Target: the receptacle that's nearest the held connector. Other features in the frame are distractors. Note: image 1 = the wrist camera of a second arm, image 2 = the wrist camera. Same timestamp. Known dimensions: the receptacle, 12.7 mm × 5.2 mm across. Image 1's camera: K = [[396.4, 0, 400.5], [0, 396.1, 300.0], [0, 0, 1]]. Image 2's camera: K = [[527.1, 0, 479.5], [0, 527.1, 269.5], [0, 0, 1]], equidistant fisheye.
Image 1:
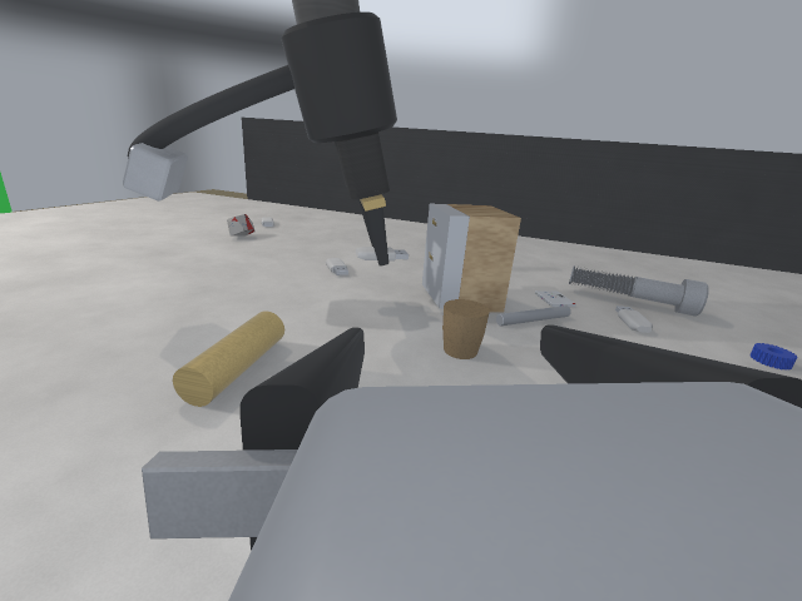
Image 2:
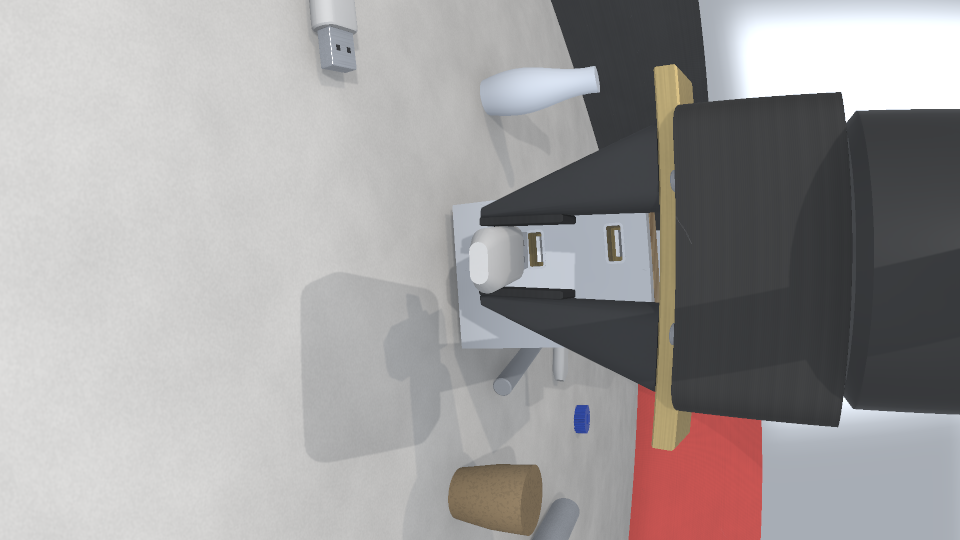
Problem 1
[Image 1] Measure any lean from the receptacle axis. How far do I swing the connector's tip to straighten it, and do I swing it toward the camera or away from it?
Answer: 6.0°, toward the camera

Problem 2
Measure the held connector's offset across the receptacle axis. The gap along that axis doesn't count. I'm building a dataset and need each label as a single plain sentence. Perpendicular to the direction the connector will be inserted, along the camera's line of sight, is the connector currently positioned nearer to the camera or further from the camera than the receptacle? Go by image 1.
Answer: It is positioned nearer to the camera.

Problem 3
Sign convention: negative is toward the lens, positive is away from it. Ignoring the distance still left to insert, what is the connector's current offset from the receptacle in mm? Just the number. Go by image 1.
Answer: -1

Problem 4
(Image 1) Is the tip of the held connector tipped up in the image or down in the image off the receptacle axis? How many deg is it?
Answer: down, 1.1°
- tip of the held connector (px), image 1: [406, 254]
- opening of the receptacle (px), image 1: [431, 256]
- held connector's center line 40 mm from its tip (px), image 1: [360, 253]
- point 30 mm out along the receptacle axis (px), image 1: [397, 256]
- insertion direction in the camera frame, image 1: [0.98, -0.01, 0.21]
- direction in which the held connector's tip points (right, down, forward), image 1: [0.95, -0.01, 0.32]
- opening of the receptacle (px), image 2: [535, 249]
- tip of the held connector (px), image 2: [521, 249]
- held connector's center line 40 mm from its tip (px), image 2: [482, 262]
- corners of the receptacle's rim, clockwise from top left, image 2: [527, 232], [541, 231], [543, 266], [530, 266]
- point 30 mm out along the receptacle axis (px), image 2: [509, 248]
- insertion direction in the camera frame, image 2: [0.38, -0.02, 0.92]
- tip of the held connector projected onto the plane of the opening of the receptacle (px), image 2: [539, 250]
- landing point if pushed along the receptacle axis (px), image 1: [431, 255]
